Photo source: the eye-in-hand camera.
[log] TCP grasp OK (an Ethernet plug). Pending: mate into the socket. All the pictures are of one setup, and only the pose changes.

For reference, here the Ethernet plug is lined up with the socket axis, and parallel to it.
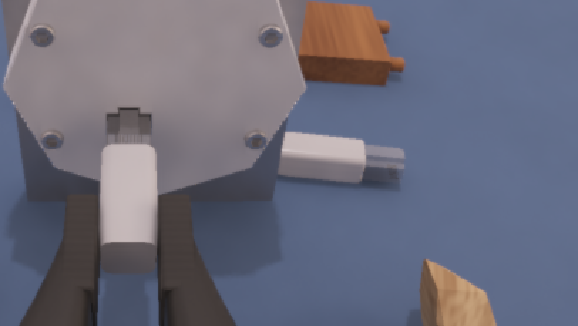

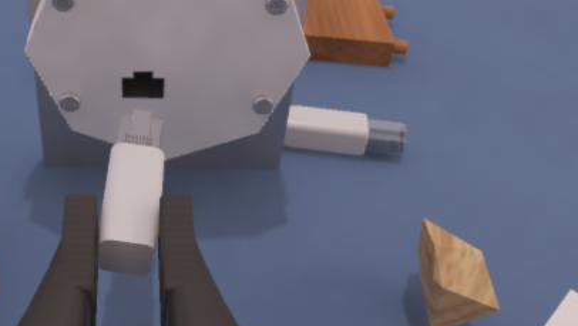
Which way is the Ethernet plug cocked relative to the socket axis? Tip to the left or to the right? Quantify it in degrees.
right, 3°

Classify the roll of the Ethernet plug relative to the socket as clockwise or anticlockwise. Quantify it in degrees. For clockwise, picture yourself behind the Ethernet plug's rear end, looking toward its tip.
clockwise, 7°

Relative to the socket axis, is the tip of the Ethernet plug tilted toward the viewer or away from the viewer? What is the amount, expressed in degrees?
0°

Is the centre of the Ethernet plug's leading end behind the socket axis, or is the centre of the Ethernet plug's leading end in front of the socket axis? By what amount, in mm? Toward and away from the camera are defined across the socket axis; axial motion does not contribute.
behind, 1.4 mm

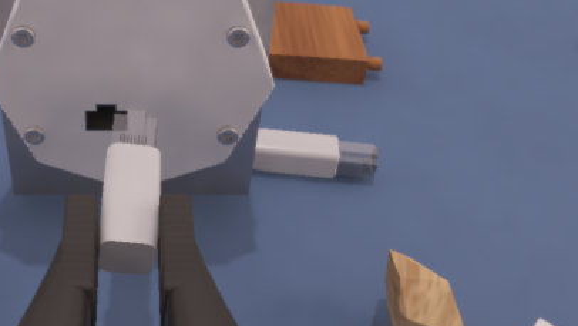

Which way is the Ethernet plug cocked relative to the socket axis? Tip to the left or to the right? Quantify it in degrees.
right, 2°

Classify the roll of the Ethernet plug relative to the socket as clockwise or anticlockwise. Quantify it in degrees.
clockwise, 6°

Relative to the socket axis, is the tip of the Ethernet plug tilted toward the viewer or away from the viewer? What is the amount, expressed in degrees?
0°

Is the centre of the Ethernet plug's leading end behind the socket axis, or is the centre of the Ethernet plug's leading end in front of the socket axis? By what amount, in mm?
in front, 6.1 mm

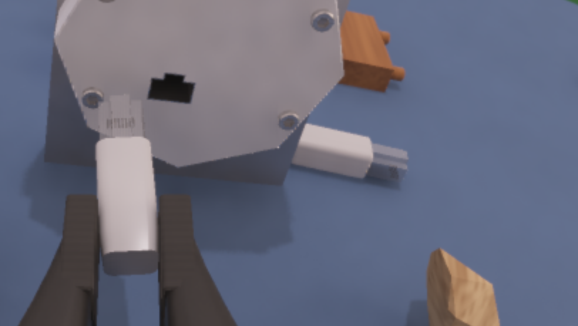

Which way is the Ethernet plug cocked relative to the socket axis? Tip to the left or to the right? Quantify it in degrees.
left, 3°

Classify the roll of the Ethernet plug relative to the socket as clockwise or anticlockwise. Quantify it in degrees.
anticlockwise, 8°

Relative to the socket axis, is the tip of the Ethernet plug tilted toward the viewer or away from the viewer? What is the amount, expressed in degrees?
toward, 10°

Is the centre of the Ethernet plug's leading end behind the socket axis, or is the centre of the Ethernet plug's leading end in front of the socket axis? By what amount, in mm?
in front, 0.9 mm

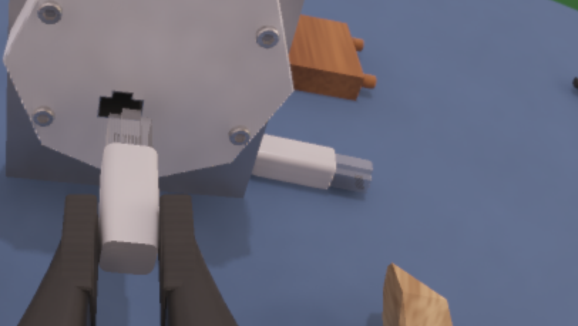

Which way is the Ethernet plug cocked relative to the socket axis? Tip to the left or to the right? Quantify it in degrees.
0°

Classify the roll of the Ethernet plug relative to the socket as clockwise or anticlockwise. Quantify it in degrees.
clockwise, 1°

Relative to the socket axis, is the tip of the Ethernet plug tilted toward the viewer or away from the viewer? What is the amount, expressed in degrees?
0°

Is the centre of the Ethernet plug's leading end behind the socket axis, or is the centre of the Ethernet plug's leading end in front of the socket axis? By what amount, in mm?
in front, 0.1 mm

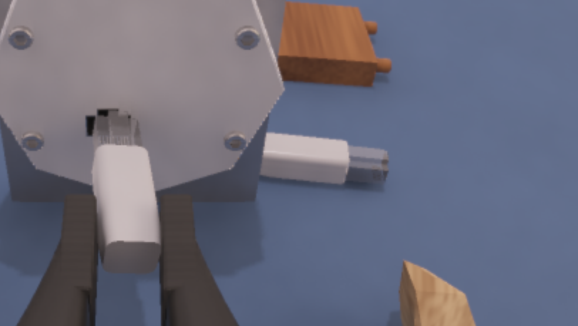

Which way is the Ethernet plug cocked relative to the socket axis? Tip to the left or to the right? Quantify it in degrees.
left, 6°

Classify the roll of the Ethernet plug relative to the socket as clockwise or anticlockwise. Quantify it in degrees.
clockwise, 9°

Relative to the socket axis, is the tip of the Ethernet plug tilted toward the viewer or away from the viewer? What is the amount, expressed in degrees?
away, 1°

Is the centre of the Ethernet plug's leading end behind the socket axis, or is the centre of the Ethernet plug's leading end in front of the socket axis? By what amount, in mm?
in front, 1.0 mm

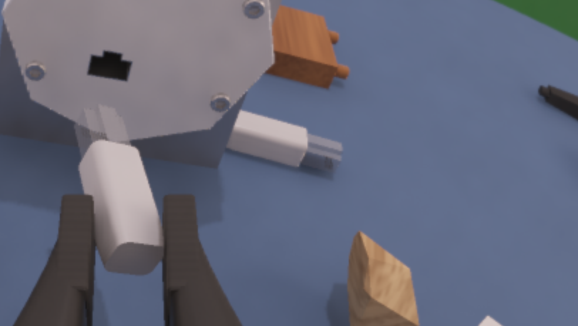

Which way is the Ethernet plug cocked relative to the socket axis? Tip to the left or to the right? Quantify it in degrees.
left, 12°

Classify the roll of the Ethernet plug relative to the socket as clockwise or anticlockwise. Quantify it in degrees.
clockwise, 14°

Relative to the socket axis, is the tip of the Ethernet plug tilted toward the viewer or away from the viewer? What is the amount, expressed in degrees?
toward, 2°

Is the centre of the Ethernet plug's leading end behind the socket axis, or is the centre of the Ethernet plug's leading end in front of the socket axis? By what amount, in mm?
behind, 1.6 mm

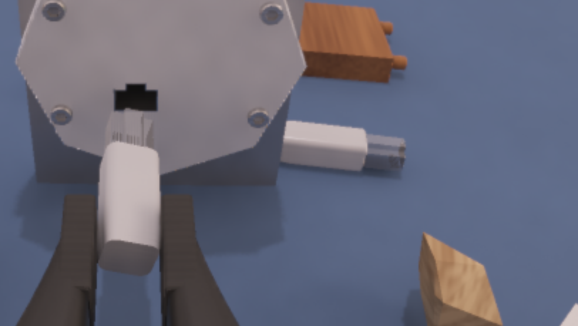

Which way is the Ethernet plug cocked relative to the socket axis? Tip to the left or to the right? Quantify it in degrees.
left, 1°

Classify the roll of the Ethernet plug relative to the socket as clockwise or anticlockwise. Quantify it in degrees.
clockwise, 16°

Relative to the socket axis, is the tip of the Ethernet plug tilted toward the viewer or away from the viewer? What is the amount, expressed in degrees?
toward, 2°

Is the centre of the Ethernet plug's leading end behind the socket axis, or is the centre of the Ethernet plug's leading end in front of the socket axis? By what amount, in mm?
behind, 1.1 mm
